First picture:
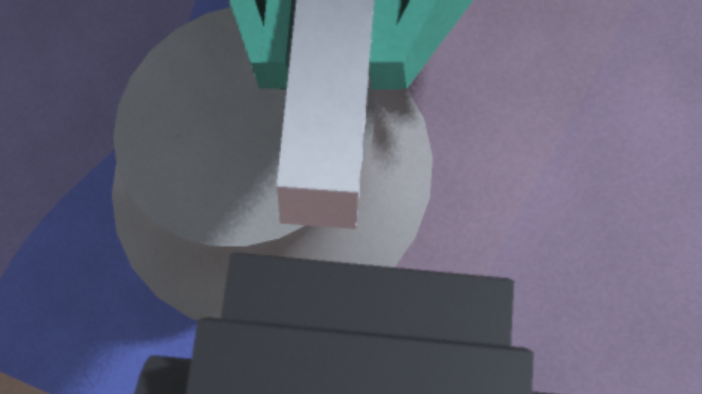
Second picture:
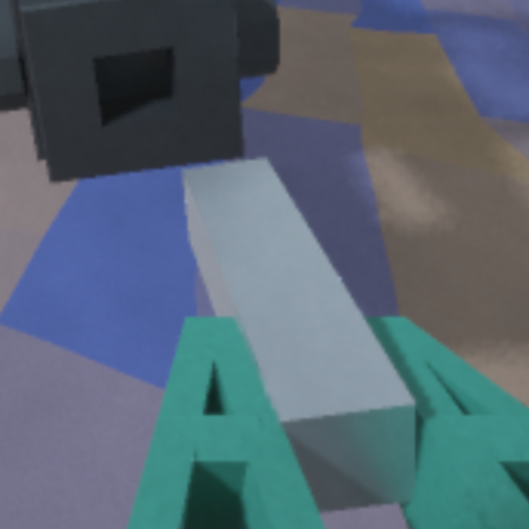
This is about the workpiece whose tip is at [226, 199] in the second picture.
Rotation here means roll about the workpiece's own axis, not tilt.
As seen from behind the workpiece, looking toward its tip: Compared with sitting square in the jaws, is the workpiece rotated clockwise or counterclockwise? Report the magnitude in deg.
9° counterclockwise

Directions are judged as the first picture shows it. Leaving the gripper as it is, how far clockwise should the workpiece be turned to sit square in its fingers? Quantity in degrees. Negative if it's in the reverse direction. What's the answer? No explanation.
-9

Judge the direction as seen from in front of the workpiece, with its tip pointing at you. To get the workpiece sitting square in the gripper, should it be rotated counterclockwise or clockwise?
counterclockwise

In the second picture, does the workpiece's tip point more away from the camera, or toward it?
away
